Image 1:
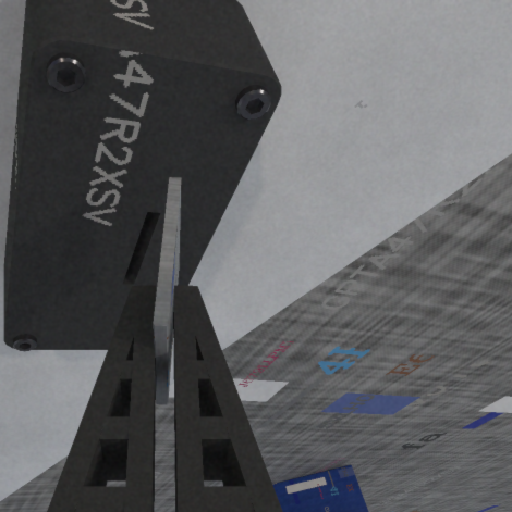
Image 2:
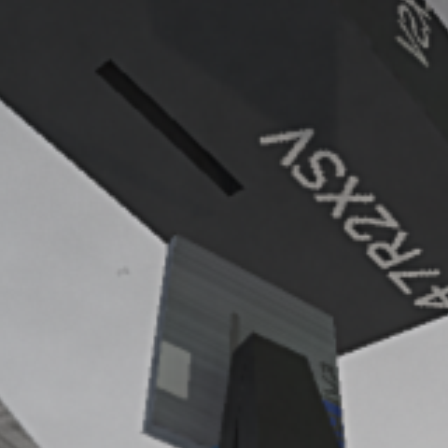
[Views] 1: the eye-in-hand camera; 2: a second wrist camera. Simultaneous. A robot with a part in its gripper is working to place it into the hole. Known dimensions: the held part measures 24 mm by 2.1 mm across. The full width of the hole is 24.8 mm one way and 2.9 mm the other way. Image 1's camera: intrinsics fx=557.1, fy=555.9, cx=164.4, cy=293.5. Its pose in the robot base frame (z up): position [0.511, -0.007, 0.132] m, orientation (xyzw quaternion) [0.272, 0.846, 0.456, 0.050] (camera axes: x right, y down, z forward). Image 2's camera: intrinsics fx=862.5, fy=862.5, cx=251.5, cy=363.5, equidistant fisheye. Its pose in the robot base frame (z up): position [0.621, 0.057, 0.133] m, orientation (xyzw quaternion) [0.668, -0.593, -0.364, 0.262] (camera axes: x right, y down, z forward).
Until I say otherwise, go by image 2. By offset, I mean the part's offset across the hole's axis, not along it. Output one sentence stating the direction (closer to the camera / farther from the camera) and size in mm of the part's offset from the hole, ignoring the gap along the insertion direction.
The part is 11.3 mm farther from the camera.

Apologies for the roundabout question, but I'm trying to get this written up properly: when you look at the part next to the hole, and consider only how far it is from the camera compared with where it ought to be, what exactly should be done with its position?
Move it closer to the camera

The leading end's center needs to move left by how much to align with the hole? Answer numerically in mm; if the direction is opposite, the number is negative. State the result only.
+15.5

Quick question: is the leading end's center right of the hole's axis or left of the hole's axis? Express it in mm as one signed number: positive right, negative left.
+15.5

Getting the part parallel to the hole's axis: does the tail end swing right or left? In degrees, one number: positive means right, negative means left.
-7

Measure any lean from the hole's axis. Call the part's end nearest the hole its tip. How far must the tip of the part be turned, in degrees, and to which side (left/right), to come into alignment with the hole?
7 degrees, right

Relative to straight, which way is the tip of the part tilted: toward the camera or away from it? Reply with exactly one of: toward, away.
away

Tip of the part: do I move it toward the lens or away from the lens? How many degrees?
Toward the lens, 12°

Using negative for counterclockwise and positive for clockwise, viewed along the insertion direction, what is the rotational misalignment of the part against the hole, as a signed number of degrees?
-16°
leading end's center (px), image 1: (174, 226)
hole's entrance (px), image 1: (140, 251)
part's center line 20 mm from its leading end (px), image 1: (166, 308)
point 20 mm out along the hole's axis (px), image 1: (153, 323)
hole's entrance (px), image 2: (172, 130)
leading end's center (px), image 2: (252, 281)
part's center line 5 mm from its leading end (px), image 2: (252, 305)
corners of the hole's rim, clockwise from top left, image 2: (94, 71), (109, 58), (245, 187), (229, 197)
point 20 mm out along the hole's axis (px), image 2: (128, 239)
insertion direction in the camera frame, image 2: [0.18, -0.78, 0.60]
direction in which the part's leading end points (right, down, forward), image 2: [0.00, -0.68, 0.74]
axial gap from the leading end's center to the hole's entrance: 10.3 mm
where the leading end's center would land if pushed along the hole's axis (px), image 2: (266, 226)
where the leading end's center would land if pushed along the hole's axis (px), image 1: (165, 189)

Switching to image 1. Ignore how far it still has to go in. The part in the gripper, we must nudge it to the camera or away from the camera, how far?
Away from the camera, 17.4 mm.

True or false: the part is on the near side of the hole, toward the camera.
True
